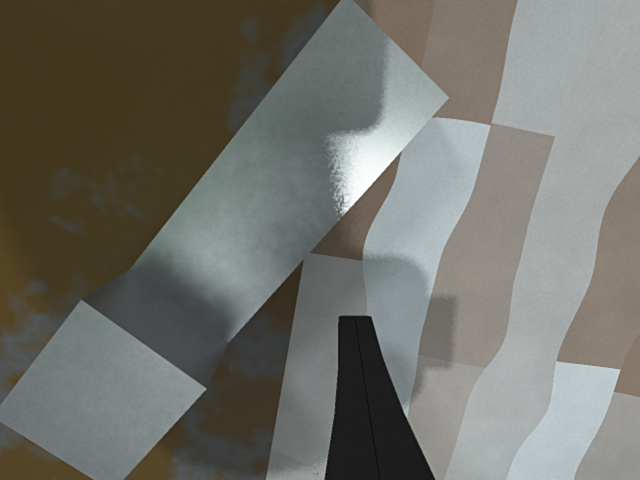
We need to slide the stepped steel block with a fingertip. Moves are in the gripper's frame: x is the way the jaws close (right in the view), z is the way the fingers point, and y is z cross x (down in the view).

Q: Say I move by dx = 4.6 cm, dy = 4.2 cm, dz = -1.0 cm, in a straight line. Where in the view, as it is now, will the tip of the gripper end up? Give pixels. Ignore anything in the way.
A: [492, 446]

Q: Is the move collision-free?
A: Yes

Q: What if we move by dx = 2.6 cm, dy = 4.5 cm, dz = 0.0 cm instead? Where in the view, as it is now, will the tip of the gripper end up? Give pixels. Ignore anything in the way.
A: [422, 422]
